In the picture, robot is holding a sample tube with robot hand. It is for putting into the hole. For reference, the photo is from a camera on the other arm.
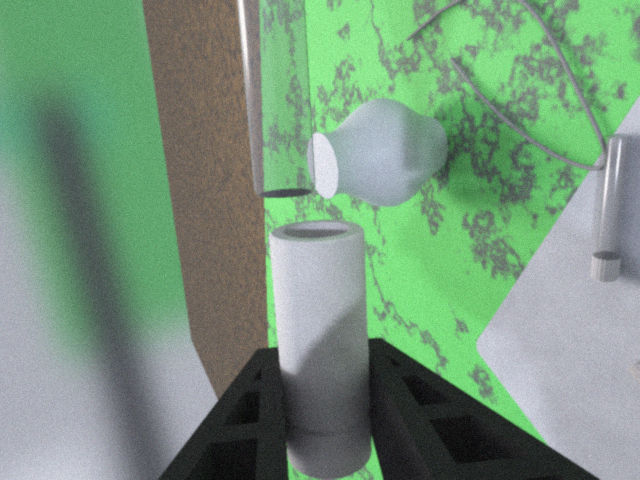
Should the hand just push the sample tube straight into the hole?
No. Shift the sample tube 4.9 mm to the right and 2.9 mm toward the viewer. Then push it straight in.
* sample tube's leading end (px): (285, 193)
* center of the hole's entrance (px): (316, 229)
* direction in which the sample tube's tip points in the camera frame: [0.06, 0.96, 0.27]
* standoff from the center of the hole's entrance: 6.2 mm
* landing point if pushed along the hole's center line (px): (288, 227)
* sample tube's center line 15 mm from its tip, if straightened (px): (279, 104)
